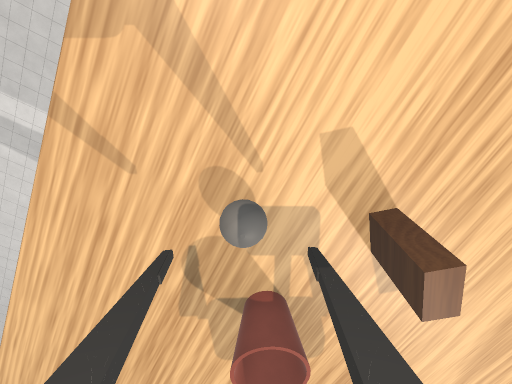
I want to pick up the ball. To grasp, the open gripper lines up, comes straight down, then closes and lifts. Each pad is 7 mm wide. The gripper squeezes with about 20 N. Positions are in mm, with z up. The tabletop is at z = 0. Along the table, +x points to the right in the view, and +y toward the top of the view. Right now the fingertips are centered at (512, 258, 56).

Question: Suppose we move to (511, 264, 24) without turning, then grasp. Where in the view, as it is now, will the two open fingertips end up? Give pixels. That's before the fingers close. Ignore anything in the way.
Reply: (181, 224) and (299, 222)

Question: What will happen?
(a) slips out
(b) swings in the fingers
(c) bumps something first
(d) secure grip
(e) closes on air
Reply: d

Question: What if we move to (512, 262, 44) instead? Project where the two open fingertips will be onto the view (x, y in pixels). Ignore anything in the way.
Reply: (176, 240) and (305, 237)
